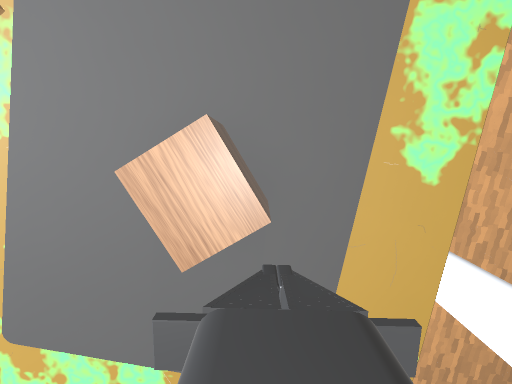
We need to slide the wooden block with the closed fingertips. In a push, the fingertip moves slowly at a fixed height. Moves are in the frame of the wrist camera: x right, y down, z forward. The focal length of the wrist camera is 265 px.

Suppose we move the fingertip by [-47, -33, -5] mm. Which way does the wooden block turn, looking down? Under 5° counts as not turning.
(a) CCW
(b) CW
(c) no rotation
b
